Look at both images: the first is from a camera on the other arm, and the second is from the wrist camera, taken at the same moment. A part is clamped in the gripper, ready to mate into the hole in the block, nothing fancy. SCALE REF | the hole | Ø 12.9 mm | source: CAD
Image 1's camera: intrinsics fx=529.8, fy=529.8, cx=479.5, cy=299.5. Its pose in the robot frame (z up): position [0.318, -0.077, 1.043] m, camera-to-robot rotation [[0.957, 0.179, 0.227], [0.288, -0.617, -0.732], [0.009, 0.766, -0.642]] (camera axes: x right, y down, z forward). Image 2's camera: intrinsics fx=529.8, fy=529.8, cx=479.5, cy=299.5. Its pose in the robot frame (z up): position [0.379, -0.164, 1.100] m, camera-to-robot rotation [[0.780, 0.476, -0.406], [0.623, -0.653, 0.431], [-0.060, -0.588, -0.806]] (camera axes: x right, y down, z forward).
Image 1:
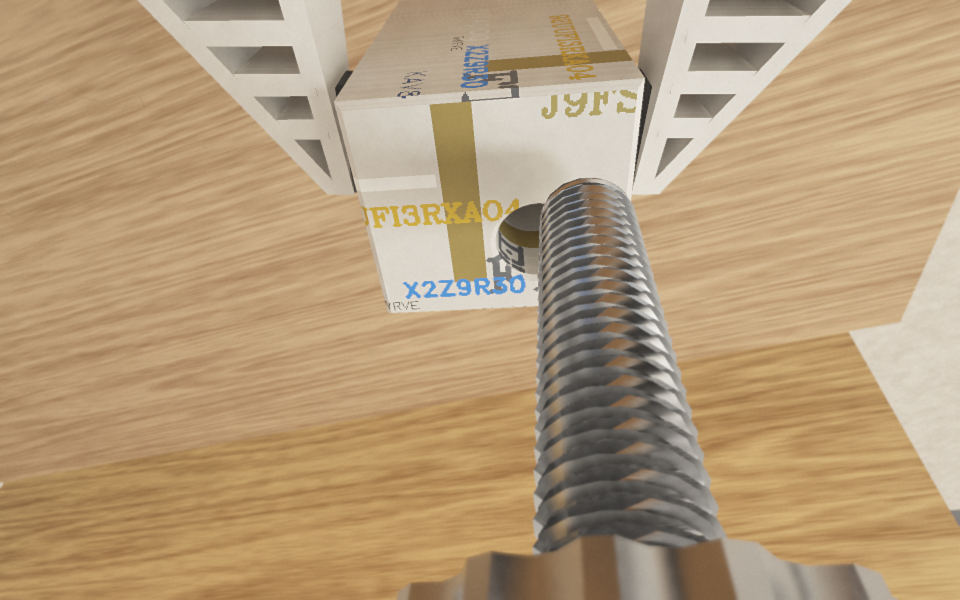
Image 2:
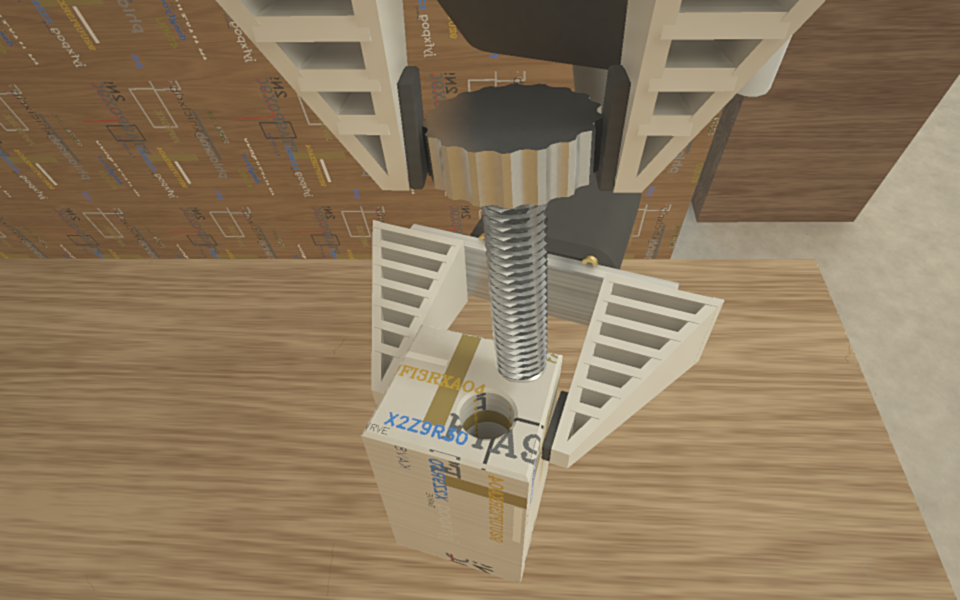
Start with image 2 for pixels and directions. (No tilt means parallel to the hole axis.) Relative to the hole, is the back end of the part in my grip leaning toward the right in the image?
No
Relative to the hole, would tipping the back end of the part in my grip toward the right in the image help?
Yes
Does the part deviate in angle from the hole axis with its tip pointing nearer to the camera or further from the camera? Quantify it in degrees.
nearer, 4°
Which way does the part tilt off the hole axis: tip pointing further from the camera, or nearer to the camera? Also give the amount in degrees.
nearer, 4°
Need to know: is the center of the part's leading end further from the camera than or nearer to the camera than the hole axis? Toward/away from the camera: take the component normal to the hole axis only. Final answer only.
further
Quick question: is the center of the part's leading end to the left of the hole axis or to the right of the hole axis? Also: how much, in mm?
right, 8 mm
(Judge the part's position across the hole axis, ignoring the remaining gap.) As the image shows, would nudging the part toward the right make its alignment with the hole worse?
Yes
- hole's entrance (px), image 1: [538, 243]
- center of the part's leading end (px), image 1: [586, 218]
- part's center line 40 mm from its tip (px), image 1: [622, 509]
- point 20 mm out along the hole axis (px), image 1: [548, 335]
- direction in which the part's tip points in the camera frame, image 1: [0.10, -0.61, 0.79]
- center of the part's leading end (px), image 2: [521, 364]
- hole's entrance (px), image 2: [486, 413]
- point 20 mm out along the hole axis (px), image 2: [485, 357]
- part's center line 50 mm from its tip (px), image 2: [512, 162]
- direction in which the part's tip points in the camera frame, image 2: [0.08, 0.76, 0.64]
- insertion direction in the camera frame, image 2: [0.02, 0.72, 0.69]
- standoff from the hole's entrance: 9 mm
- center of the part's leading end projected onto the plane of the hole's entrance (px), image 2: [520, 387]
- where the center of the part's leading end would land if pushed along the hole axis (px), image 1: [577, 185]
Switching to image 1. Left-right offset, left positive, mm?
-7 mm
